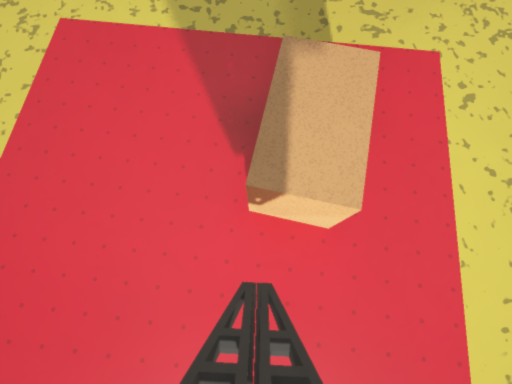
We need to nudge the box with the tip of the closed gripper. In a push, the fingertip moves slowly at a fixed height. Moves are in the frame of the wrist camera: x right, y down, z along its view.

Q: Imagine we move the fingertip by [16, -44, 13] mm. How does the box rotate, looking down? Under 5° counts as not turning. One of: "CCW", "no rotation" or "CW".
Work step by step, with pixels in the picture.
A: The push goes from [256, 286] to [290, 184].
In the picture, it goes mostly up.
The center of mass is at [307, 139]. Projected to the push's height, it's at [313, 124].
The push's line passes through the center of mass.
Pushing up, through the center of mass, slides it with almost no turn.
Answer: no rotation
